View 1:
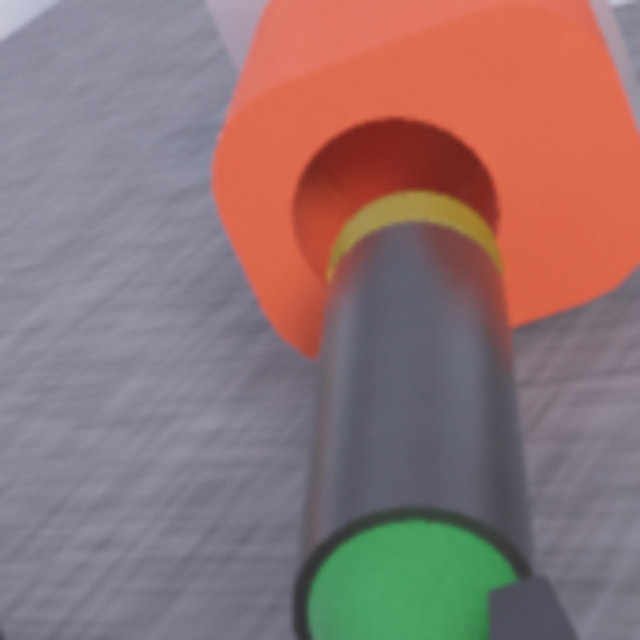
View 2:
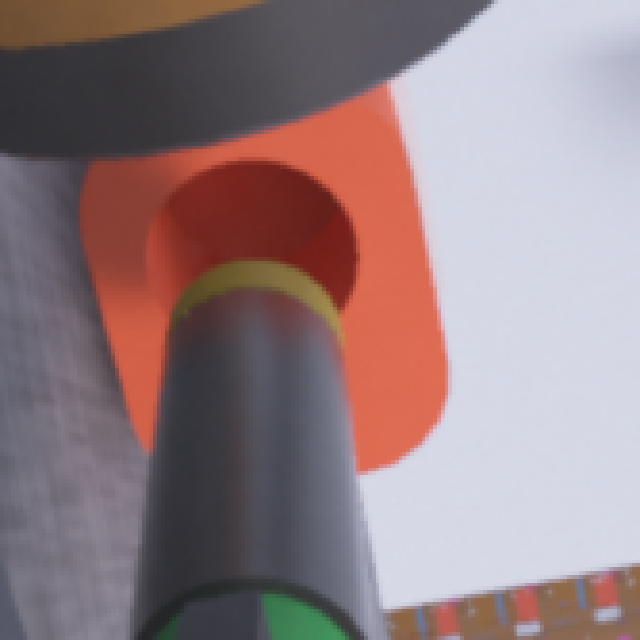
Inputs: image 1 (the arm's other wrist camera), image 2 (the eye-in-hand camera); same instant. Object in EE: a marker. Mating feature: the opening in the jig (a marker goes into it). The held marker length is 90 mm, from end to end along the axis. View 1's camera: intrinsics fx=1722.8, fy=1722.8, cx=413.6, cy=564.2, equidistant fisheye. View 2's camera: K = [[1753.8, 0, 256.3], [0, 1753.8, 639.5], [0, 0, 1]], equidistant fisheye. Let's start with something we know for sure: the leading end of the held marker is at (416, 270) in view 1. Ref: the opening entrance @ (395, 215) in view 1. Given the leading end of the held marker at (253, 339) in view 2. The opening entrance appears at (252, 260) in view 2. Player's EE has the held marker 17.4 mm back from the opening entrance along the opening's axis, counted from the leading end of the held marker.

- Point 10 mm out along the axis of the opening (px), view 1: (394, 248)
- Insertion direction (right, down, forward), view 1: [0.00, -0.54, 0.84]
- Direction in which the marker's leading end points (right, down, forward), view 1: [0.00, -0.54, 0.84]
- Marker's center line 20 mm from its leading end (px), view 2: (253, 421)
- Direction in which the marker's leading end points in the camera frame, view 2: [0.00, -0.54, 0.84]
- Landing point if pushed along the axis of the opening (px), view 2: (254, 279)
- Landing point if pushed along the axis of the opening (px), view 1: (416, 211)
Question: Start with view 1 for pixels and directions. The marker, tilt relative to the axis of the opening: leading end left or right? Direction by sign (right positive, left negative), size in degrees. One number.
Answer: 0
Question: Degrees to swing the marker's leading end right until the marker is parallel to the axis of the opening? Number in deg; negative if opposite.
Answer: 0
